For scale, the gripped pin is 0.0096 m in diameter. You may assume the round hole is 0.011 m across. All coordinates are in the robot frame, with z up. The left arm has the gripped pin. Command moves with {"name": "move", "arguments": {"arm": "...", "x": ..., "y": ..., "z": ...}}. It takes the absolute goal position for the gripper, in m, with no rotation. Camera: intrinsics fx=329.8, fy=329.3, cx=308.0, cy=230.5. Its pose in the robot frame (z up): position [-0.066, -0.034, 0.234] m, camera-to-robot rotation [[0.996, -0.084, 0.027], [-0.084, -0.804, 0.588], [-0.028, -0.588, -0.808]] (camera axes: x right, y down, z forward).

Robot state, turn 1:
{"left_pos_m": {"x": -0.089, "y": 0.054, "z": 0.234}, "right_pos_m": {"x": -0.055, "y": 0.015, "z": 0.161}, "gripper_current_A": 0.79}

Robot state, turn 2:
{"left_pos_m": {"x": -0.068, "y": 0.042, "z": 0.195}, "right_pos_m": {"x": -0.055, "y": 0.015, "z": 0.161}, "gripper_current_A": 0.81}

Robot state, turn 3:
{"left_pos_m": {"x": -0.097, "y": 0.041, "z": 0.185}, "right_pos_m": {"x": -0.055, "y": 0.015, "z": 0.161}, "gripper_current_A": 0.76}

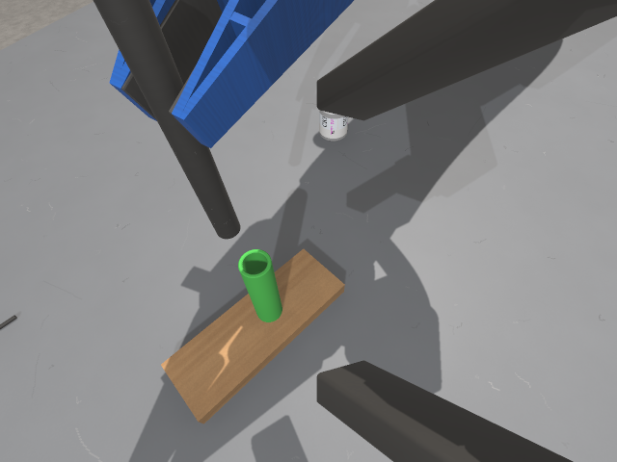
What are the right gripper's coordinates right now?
{"x": -0.055, "y": 0.015, "z": 0.161}

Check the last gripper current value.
0.76 A

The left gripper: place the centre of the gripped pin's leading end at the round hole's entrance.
{"name": "move", "arguments": {"arm": "left", "x": -0.090, "y": 0.037, "z": 0.165}}

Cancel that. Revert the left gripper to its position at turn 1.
{"name": "move", "arguments": {"arm": "left", "x": -0.089, "y": 0.054, "z": 0.234}}

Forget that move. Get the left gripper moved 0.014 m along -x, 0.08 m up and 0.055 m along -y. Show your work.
Now at {"x": -0.097, "y": 0.041, "z": 0.185}
Move by {"x": -0.014, "y": -0.055, "z": 0.080}
x: -0.097 - 0.014 = -0.111
y: 0.041 - 0.055 = -0.014
z: 0.185 + 0.080 = 0.265
=> {"name": "move", "arguments": {"arm": "left", "x": -0.111, "y": -0.014, "z": 0.265}}
